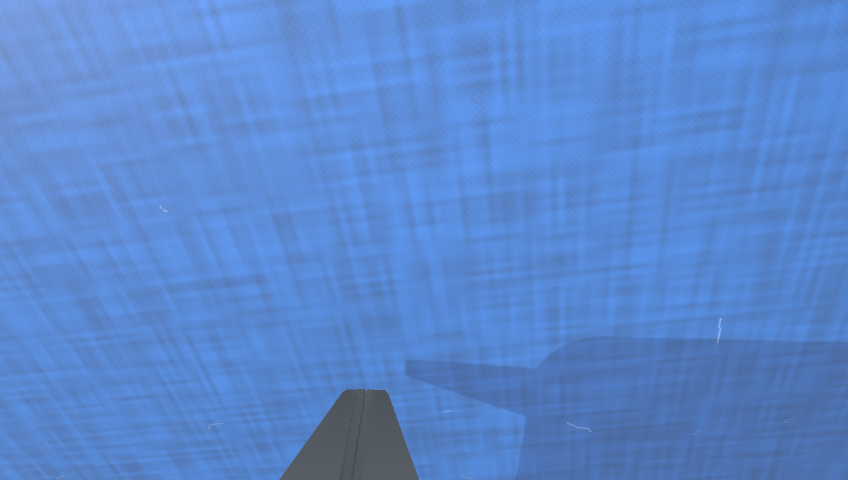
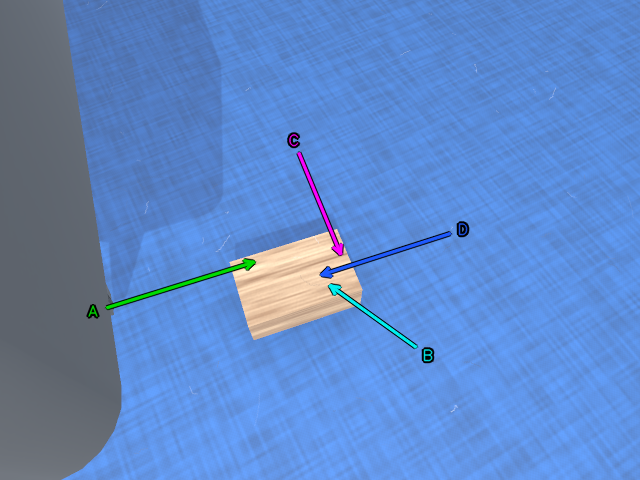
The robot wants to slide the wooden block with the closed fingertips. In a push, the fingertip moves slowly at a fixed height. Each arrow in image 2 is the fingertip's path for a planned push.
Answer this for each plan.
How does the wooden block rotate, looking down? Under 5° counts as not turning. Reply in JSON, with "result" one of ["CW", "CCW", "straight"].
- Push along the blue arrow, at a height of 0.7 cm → {"result": "straight"}
